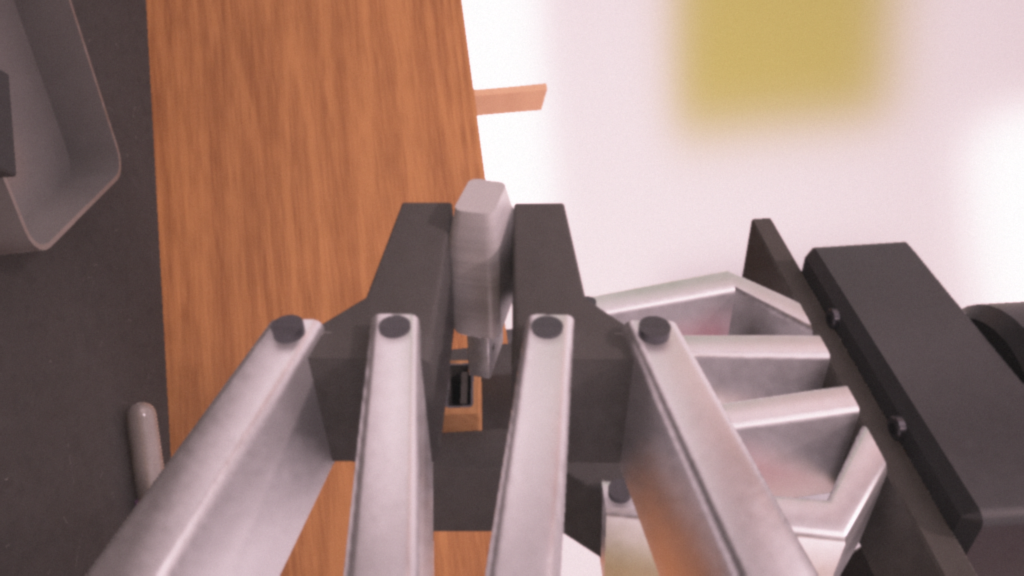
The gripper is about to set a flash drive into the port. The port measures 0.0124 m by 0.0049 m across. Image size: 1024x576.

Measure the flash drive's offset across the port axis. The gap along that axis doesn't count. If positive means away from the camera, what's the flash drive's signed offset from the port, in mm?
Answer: -0.9 mm
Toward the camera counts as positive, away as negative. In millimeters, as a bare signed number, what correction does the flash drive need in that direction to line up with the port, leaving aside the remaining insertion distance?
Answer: -0.9
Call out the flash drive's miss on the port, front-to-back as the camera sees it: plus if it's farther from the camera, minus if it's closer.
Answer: -0.9 mm
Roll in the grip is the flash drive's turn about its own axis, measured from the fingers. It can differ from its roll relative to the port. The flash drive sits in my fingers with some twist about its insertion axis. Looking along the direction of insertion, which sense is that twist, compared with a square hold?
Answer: Clockwise
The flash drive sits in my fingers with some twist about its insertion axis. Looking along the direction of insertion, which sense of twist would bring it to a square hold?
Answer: Counterclockwise
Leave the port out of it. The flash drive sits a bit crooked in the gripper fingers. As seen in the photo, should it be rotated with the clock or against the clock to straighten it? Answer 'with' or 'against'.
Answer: against
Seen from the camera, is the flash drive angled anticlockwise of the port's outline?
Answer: No
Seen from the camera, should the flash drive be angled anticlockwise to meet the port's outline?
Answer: Yes
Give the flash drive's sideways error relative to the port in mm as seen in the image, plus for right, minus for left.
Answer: +5.9 mm
